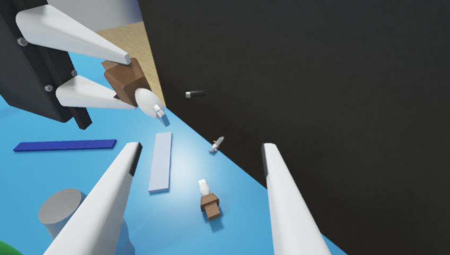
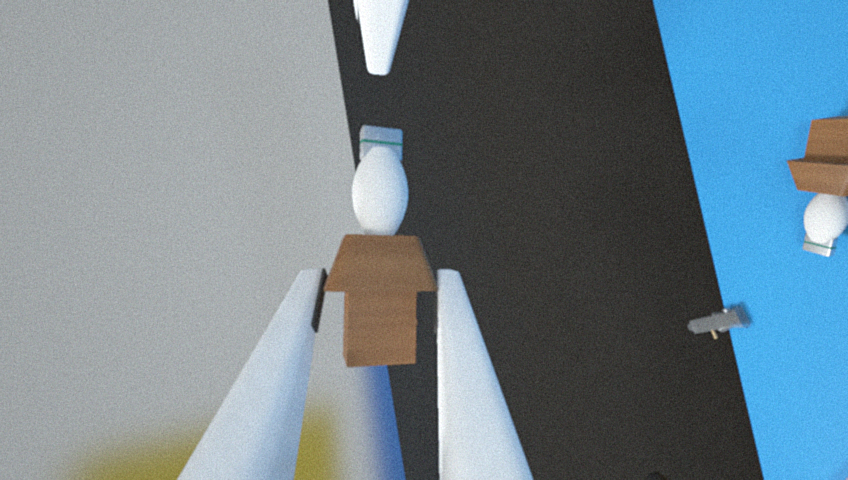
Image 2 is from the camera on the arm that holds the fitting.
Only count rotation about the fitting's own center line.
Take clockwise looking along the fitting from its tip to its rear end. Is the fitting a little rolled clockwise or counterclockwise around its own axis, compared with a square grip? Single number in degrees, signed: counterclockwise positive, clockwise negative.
16

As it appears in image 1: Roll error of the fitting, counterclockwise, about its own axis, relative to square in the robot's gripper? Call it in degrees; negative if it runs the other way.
16

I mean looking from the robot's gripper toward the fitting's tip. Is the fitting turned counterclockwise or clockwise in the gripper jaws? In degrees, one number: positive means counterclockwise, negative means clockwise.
-16

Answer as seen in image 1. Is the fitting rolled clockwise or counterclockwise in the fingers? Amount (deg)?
counterclockwise, 16 deg
